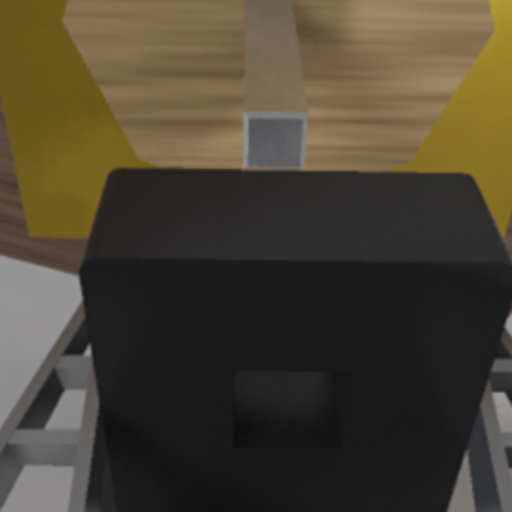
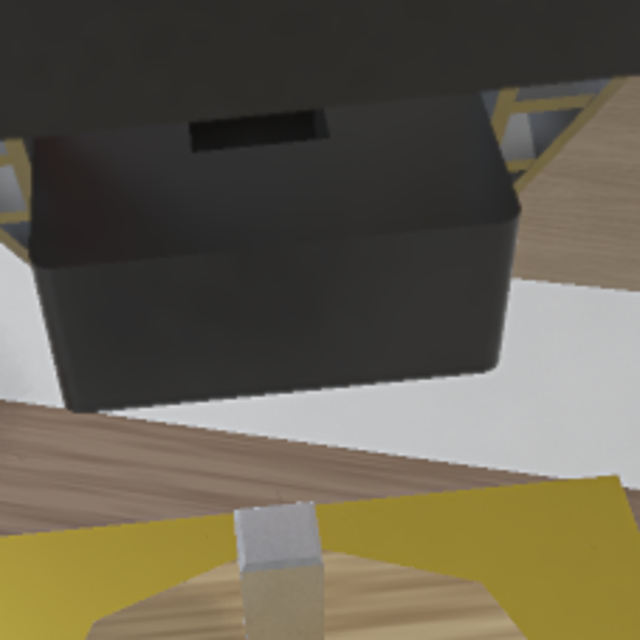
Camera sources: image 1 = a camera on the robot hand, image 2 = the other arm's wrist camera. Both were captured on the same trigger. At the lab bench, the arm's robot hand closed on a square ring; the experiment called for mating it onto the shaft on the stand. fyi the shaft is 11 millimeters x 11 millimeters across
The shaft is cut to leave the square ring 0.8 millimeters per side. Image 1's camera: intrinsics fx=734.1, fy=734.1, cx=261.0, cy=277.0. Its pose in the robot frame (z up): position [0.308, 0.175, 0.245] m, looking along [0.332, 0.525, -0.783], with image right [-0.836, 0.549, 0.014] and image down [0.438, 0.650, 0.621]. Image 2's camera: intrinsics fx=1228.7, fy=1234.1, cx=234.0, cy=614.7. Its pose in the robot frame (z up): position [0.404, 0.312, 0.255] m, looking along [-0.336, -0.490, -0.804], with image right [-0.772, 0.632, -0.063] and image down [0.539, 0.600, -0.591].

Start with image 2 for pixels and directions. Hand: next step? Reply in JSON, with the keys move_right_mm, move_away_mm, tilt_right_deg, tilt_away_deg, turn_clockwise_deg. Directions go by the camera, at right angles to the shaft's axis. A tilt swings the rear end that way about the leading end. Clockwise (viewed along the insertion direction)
{"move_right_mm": 0.0, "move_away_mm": 0.2, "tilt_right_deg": 0, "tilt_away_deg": 0, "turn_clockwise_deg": 0}

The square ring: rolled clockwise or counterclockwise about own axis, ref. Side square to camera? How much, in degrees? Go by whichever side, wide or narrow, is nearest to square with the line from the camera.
counterclockwise, 3°
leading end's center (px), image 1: (284, 311)
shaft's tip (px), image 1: (274, 143)
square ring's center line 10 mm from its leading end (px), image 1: (288, 367)
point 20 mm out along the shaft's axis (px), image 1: (278, 205)
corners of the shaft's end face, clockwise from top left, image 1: (248, 118), (303, 119), (300, 167), (247, 166)
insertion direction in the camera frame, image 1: [-0.01, -0.62, 0.78]
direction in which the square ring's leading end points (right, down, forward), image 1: [-0.01, -0.62, 0.79]
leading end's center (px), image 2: (262, 257)
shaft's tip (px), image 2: (277, 532)
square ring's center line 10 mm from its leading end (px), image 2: (258, 171)
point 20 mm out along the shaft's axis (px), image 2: (271, 424)
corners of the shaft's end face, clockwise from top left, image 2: (239, 509), (308, 502), (316, 556), (245, 563)
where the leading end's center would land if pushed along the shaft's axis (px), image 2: (277, 534)
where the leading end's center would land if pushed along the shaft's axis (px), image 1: (274, 144)

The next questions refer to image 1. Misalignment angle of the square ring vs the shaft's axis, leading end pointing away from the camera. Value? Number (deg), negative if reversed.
0
